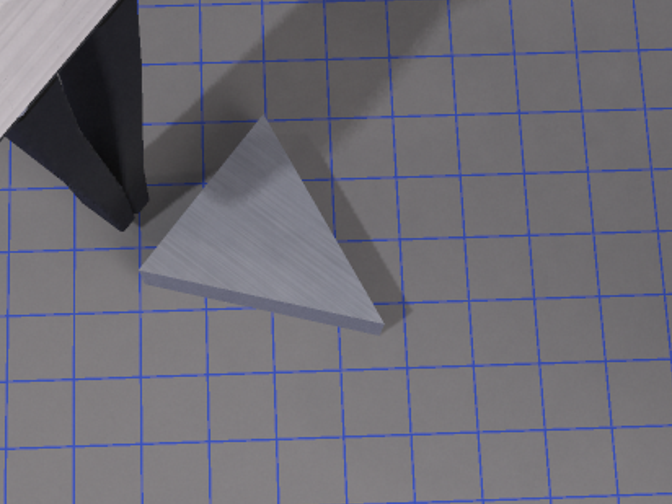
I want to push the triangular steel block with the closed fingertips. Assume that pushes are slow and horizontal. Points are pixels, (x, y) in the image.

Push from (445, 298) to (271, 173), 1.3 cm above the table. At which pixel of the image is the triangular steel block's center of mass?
(262, 242)

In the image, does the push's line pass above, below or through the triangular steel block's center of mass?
Above it

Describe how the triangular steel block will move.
It slides, and turns counterclockwise by about 15° (seen from above).
